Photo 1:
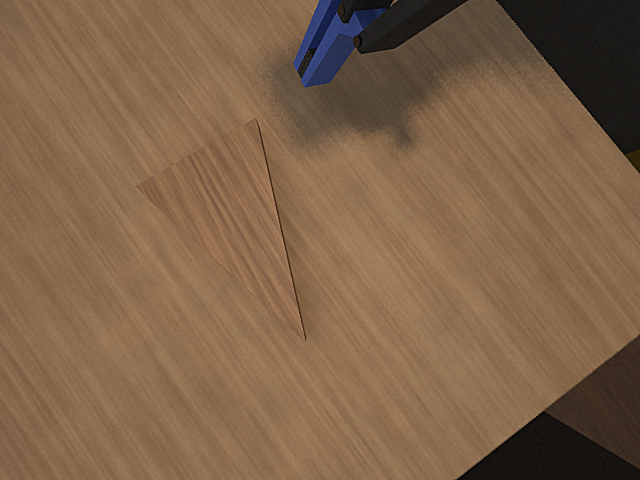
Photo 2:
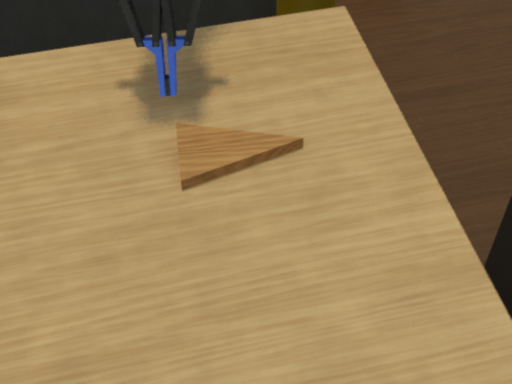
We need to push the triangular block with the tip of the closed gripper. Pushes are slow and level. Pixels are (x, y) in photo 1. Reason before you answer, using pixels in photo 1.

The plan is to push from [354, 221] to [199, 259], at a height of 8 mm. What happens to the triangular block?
Center of mass: [234, 215]
Looking along the push, its line passes 20 mm left of the center of mass.
Pushing on the left turns it clockwise.
Answer: It slides, and turns clockwise by about 50° (seen from above).
